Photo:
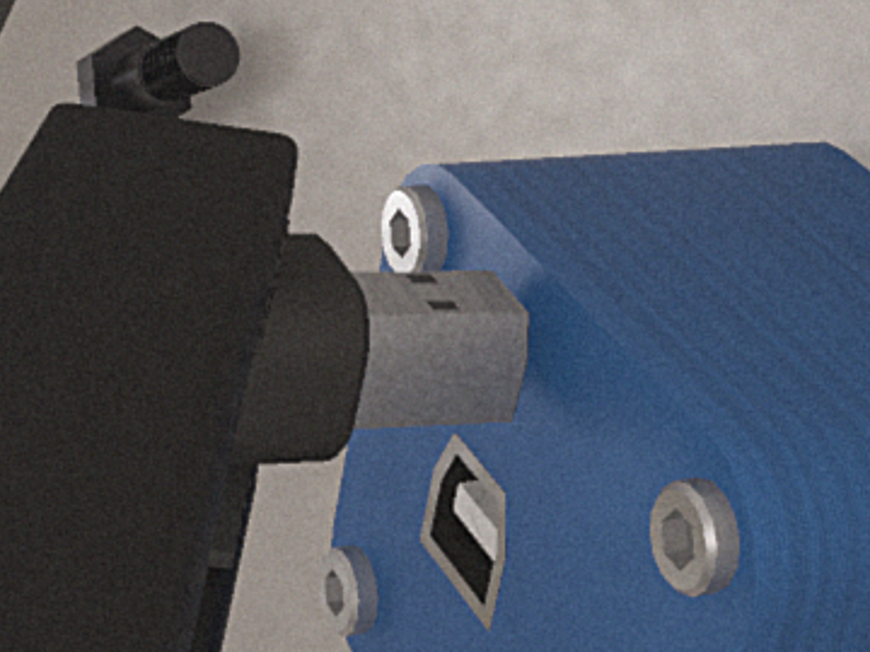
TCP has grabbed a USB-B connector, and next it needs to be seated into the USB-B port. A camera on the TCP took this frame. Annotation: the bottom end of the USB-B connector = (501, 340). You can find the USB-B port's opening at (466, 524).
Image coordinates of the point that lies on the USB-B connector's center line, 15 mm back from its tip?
(282, 346)
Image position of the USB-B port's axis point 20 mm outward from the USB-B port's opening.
(190, 567)
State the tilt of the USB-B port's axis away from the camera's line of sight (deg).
62°
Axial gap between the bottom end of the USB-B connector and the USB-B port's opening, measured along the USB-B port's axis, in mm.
2 mm
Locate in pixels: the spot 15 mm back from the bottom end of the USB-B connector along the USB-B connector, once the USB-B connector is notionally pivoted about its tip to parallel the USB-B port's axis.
(287, 364)
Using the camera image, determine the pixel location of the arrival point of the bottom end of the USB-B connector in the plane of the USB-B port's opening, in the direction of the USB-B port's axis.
(523, 338)
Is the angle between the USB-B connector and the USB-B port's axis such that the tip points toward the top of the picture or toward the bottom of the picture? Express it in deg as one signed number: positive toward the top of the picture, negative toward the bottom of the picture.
-4
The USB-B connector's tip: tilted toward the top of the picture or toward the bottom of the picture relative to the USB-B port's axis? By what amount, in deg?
down, 4°
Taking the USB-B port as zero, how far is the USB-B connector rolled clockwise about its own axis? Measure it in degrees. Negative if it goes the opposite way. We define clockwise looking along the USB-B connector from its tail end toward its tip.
-1
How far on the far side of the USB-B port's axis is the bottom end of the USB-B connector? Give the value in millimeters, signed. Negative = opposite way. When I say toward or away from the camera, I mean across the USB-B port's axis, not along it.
-11
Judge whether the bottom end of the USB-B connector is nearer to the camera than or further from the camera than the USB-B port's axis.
nearer
